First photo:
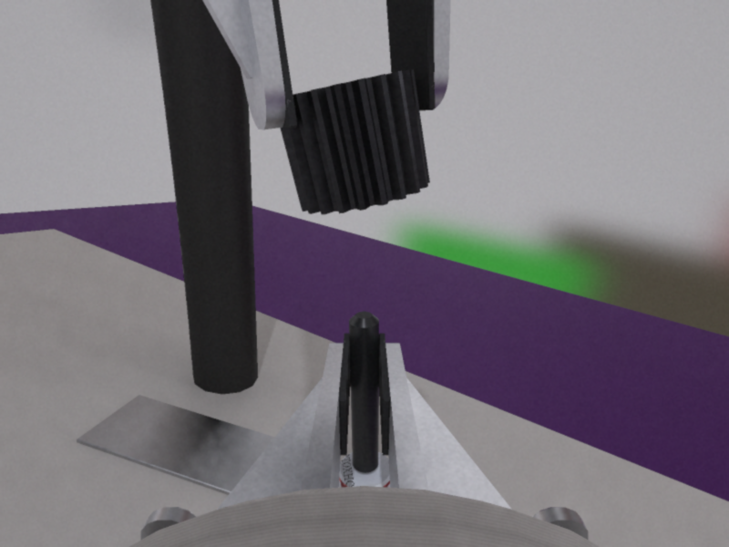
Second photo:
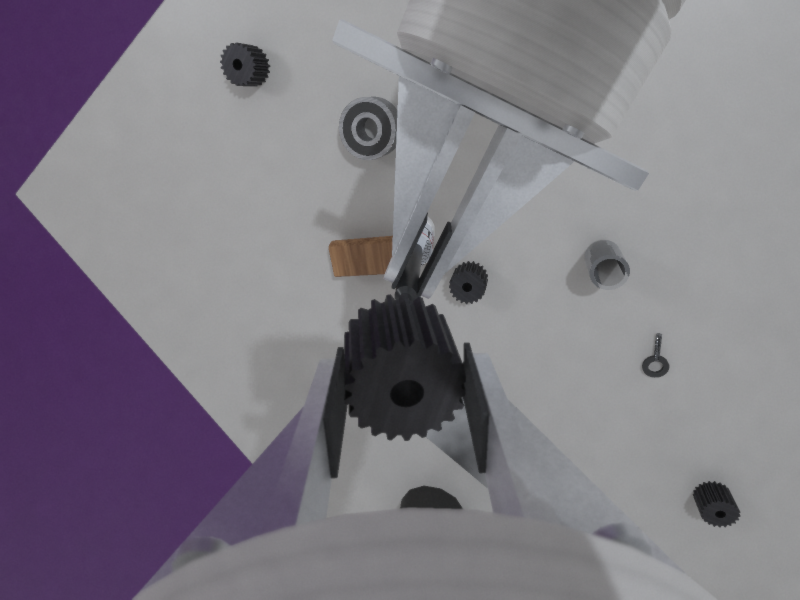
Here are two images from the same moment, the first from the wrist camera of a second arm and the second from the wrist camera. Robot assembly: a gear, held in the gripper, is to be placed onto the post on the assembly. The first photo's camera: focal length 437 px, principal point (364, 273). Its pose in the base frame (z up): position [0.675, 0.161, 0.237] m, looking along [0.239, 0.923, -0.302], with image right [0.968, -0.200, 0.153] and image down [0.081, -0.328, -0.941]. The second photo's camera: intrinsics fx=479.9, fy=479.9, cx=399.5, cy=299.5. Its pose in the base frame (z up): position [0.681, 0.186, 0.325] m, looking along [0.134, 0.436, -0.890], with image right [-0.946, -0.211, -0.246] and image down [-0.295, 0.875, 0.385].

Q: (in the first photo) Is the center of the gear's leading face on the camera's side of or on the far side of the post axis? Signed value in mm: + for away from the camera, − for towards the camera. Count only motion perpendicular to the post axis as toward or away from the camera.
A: -1.2
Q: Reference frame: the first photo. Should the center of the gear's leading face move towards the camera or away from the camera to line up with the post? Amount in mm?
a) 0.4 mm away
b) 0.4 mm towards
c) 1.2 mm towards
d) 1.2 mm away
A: d
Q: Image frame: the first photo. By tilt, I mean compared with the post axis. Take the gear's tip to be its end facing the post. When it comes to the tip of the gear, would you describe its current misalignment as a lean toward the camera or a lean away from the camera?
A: Away
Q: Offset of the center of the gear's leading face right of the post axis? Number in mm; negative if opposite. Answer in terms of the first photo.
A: 0.4
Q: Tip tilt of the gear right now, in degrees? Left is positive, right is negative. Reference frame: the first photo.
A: -11°
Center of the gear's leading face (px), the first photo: (364, 193)
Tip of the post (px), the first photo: (363, 314)
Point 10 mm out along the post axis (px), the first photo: (363, 272)
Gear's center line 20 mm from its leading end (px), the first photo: (342, 86)
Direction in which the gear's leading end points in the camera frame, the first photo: [0.20, 0.91, 0.37]
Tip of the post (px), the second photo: (405, 298)
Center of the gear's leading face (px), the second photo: (397, 341)
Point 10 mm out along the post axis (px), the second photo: (402, 313)
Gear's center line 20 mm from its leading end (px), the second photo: (407, 393)
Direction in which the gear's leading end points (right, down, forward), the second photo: [-0.11, -0.46, 0.88]
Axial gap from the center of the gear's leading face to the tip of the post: 27.1 mm
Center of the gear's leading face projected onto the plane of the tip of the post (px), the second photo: (405, 294)
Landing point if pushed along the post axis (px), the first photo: (365, 317)
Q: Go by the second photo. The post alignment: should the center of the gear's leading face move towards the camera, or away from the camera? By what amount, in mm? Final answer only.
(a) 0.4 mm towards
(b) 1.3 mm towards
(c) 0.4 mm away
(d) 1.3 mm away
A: d
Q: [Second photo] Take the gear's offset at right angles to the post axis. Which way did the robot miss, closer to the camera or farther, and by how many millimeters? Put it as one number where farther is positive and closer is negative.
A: -1.3 mm
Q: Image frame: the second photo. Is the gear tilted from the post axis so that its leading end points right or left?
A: Left
